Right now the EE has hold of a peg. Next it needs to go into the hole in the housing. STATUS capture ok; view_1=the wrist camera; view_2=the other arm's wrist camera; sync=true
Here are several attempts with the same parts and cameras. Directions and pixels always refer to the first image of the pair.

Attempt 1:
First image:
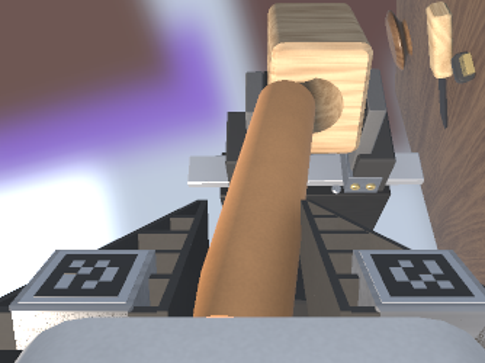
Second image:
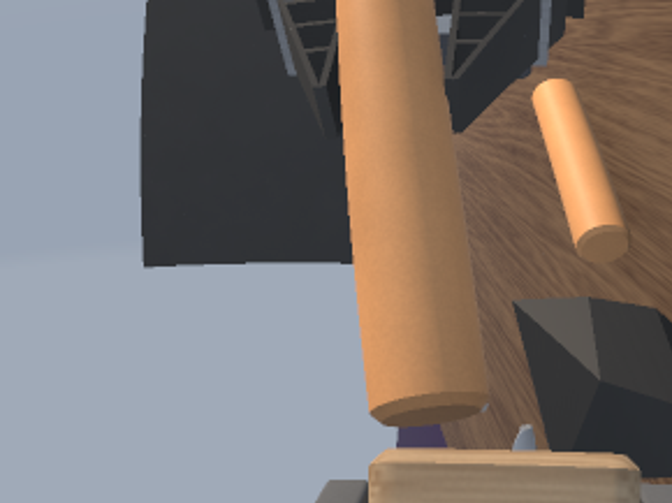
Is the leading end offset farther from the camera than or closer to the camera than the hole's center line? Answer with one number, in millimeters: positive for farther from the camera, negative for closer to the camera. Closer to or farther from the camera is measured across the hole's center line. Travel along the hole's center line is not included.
-8.2

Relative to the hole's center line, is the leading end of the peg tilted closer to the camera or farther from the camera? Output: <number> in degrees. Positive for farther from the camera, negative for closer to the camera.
+2
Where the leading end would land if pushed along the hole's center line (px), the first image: x=285, y=92

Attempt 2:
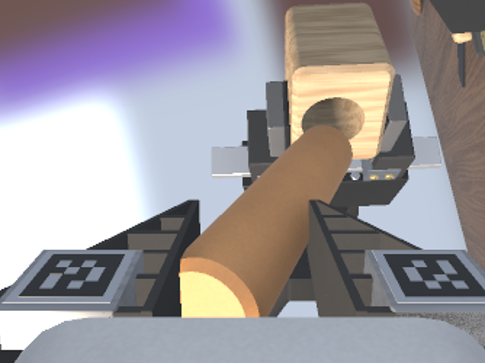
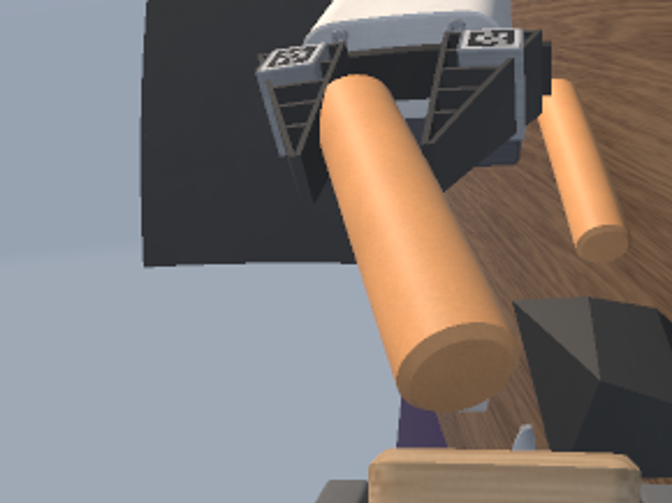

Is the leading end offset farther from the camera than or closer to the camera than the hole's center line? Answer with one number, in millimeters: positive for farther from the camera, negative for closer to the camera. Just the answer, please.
+1.2

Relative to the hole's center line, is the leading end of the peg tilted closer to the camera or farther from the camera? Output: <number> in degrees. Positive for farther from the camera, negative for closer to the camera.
+30
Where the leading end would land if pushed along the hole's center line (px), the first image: x=320, y=126

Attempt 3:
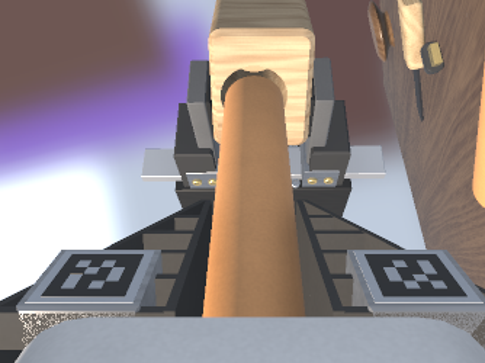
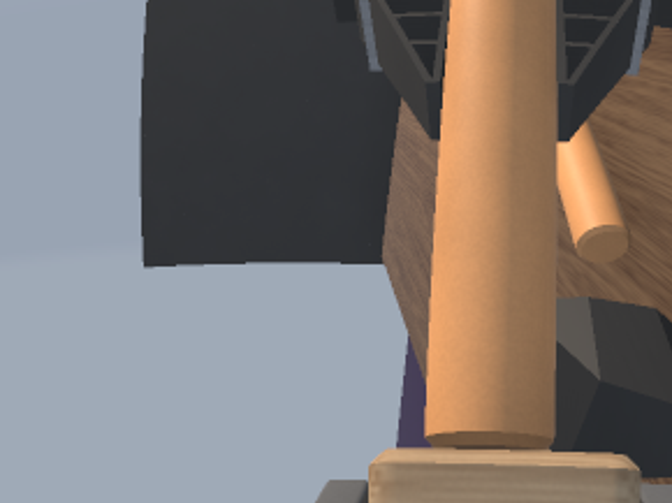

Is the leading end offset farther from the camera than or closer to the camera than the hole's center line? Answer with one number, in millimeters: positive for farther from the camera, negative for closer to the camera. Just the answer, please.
0.0

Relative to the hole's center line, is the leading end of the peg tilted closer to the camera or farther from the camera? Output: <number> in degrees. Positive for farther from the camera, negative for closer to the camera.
0
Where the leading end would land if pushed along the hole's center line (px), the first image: x=254, y=96

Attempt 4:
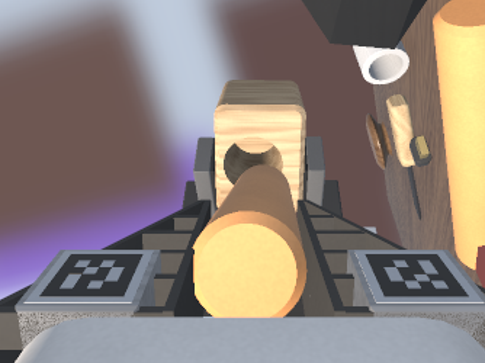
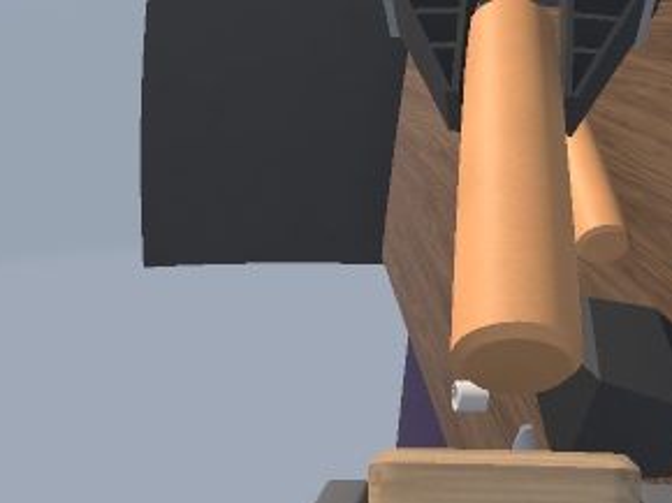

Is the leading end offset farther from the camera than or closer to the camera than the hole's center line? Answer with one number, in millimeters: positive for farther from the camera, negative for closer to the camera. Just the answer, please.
+4.8

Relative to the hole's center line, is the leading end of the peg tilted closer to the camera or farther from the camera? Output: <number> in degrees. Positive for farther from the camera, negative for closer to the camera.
+18
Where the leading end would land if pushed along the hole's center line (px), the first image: x=263, y=175

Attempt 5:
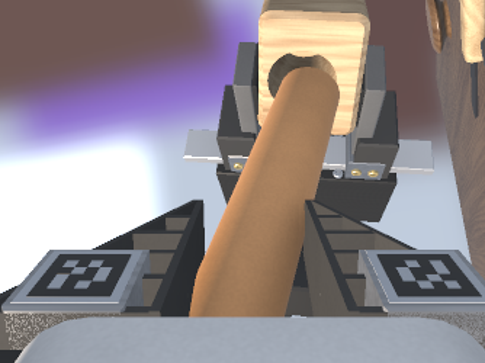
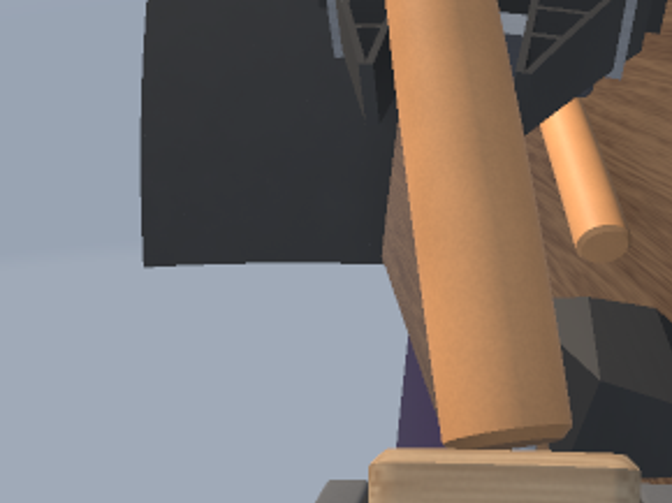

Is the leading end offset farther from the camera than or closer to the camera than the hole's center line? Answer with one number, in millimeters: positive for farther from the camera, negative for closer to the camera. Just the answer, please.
+1.7

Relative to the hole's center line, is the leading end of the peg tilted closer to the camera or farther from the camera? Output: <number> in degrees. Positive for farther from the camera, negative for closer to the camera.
-3
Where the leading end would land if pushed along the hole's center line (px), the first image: x=310, y=86
